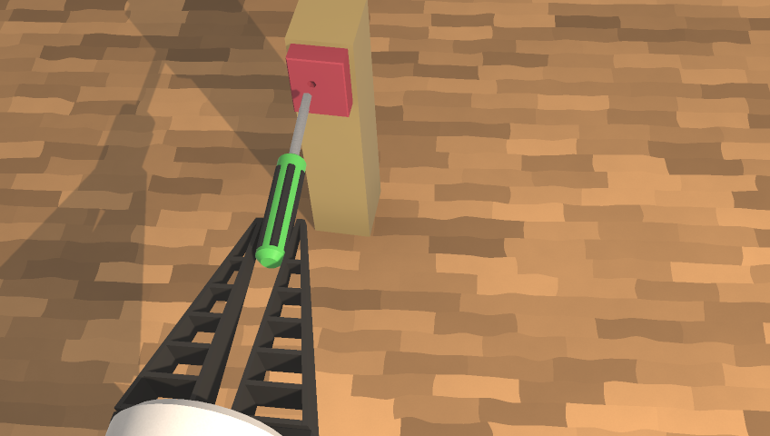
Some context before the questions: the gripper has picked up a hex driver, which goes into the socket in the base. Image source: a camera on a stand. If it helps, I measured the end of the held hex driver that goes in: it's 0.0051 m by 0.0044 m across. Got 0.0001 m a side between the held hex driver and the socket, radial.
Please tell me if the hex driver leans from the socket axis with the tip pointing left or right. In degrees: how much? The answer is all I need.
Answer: Left, 4 deg
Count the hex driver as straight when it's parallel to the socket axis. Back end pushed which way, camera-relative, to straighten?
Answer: Away from the camera.
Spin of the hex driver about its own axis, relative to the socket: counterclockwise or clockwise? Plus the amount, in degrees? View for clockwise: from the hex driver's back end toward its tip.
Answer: Can't tell exactly from this view: probably between 6 deg clockwise and 30 deg counterclockwise. I'd look again from closer, or from another side.
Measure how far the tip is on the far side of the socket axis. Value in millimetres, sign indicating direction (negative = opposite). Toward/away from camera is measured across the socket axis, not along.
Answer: -0.6
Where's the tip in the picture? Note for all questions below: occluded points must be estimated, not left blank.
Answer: [307, 95]
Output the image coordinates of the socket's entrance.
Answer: [311, 84]
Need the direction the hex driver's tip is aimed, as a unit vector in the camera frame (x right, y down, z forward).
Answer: [0.11, -0.78, 0.62]
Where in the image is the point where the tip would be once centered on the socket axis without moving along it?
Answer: [307, 96]
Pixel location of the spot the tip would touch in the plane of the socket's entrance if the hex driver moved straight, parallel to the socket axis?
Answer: [311, 83]
